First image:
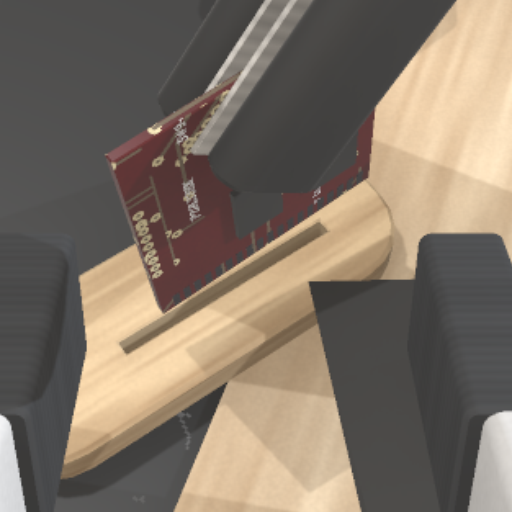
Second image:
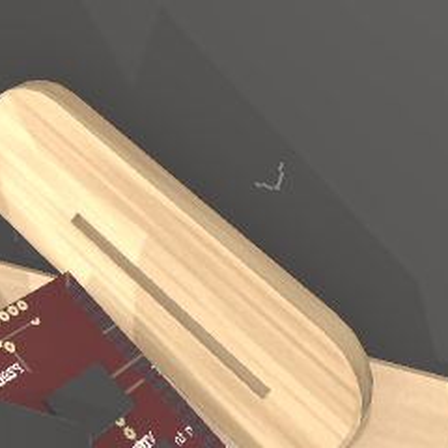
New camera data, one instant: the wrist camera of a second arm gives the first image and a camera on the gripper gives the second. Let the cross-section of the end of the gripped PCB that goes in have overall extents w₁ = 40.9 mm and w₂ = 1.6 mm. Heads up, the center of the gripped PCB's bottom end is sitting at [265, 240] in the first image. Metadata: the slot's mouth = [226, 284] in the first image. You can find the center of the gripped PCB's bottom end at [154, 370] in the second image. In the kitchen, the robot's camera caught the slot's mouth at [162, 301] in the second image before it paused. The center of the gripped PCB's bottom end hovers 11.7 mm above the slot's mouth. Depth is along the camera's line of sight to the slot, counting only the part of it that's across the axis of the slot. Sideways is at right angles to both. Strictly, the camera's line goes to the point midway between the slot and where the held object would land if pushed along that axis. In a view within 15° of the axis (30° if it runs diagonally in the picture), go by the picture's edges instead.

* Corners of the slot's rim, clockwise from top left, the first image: [118, 342], [319, 220], [328, 230], [126, 353]
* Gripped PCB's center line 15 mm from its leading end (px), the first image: [261, 195]
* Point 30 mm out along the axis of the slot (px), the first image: [225, 183]
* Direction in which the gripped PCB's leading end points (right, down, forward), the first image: [0.06, 0.44, 0.90]
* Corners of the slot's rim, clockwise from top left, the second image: [75, 212], [269, 390], [261, 400], [69, 222]
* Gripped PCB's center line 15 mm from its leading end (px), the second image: [99, 412]
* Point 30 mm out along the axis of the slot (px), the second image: [73, 388]
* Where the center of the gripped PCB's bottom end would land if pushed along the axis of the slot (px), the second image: [184, 336]
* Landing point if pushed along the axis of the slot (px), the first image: [264, 276]
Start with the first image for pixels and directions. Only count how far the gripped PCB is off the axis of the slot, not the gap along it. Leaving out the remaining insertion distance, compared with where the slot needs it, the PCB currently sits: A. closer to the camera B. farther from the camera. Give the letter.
B
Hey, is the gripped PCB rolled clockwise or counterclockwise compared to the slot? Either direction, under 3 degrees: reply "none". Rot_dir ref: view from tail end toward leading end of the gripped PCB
none
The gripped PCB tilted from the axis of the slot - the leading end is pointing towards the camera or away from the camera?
Away
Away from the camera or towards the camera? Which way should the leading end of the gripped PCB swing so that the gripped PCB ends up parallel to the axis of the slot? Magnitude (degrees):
Towards, 5.1 degrees
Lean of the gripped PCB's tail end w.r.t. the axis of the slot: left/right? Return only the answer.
Left
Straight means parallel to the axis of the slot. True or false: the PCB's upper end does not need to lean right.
false
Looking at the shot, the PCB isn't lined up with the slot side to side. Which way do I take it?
Left
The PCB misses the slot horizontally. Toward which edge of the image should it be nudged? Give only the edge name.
left
